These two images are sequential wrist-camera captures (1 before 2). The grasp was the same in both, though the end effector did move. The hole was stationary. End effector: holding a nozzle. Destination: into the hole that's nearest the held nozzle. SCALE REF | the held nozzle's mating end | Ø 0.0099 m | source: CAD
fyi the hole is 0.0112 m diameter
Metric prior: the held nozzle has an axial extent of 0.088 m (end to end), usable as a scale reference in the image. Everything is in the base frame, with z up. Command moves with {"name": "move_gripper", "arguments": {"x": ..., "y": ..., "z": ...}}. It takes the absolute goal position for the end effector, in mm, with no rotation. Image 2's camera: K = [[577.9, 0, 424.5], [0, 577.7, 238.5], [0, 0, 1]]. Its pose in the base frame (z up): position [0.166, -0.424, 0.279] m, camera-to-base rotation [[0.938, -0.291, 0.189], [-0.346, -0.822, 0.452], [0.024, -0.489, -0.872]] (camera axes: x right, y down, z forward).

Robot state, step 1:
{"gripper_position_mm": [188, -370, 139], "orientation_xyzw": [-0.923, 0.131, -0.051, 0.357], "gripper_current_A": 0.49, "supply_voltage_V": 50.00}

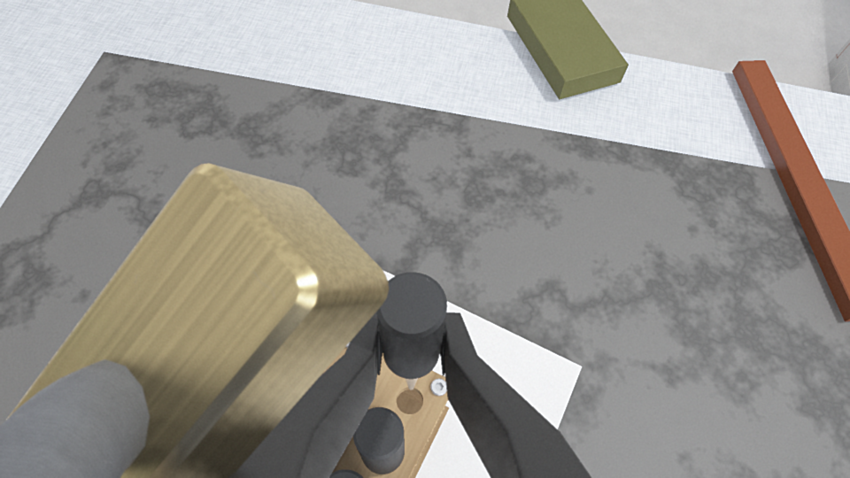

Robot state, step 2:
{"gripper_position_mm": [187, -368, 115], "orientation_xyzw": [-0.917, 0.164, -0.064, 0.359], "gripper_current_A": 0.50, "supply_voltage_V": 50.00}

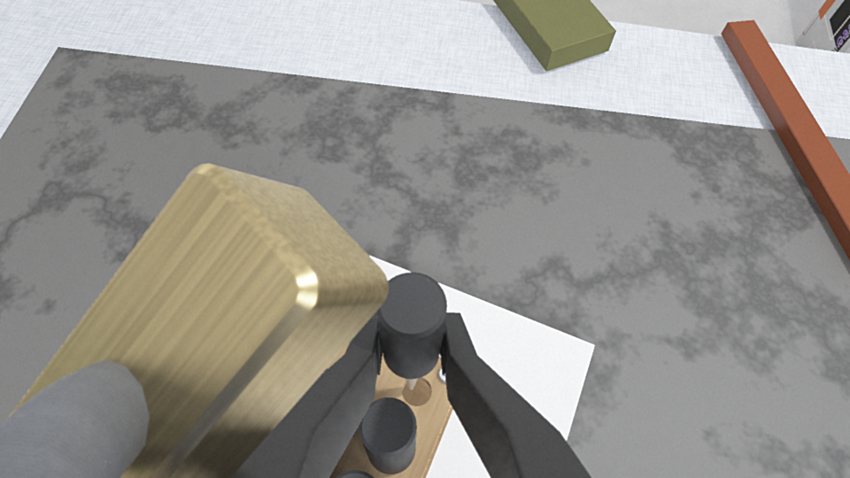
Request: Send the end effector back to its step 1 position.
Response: {"name": "move_gripper", "arguments": {"x": 188, "y": -370, "z": 139}}

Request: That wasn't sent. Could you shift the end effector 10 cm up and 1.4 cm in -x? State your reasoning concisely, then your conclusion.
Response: Now at [187, -368, 115]
Move by [-14, 0, 100]
x: 187 - 14 = 173
y: -368 + 0 = -368
z: 115 + 100 = 215
So: {"name": "move_gripper", "arguments": {"x": 173, "y": -368, "z": 215}}

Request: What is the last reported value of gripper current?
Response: 0.50 A

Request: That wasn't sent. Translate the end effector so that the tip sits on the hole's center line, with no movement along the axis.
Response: {"name": "move_gripper", "arguments": {"x": 189, "y": -370, "z": 115}}
